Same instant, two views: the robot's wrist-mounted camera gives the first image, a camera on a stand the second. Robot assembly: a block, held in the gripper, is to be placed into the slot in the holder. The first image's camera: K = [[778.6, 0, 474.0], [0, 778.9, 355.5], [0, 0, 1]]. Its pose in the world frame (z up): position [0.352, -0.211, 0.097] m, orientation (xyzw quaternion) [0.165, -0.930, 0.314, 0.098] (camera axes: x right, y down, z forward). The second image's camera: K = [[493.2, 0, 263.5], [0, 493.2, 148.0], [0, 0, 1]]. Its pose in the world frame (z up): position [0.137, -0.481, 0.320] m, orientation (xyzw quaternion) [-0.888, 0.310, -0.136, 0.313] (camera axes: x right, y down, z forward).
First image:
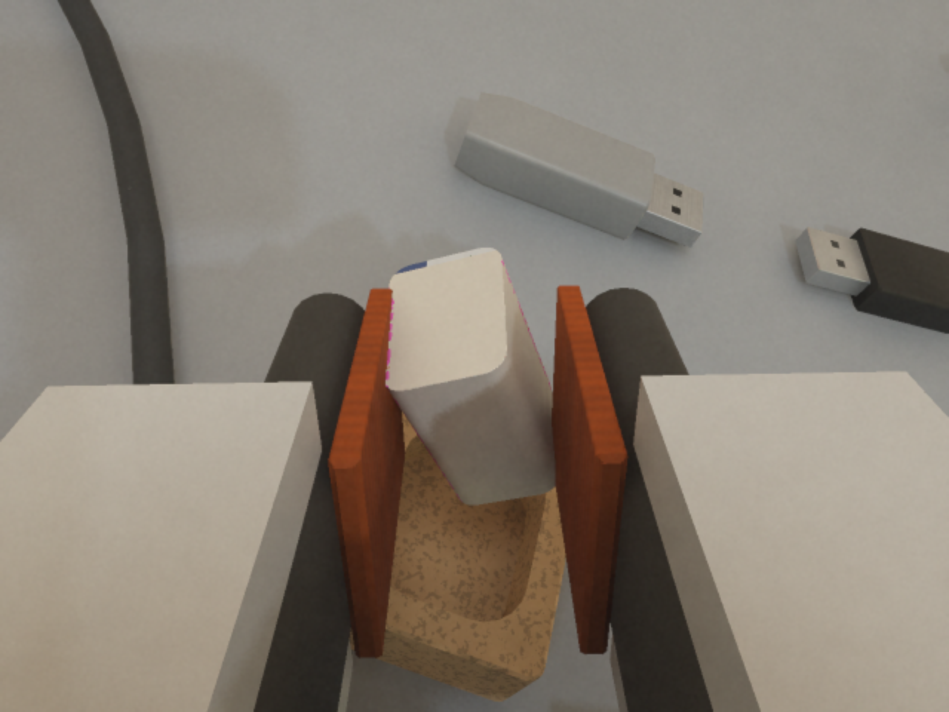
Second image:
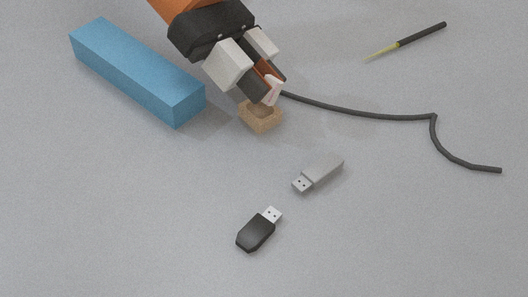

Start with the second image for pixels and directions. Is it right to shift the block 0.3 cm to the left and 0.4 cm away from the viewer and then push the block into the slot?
Not yet. Swing the block's top 22° to the left and 27° toward the viewer, pivoting on its bottom. Turn it 16° clockwise, as seen from its top. Then make that move, and slide it straight in.
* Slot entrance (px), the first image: [464, 517]
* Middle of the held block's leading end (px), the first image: [505, 437]
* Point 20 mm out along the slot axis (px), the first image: [518, 440]
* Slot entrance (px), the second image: [260, 108]
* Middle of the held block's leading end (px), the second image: [264, 101]
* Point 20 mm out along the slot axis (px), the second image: [261, 91]
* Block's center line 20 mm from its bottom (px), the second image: [274, 80]
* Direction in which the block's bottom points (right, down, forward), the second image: [-0.42, 0.83, 0.36]
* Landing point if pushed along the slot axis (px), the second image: [263, 111]
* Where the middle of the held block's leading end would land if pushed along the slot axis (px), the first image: [474, 484]
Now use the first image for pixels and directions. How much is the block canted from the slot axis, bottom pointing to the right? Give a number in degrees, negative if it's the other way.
34
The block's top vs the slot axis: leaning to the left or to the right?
Left
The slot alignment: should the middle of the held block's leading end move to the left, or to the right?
Left
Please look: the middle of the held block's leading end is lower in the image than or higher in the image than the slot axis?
Higher
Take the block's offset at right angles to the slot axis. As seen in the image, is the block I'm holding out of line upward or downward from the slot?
upward
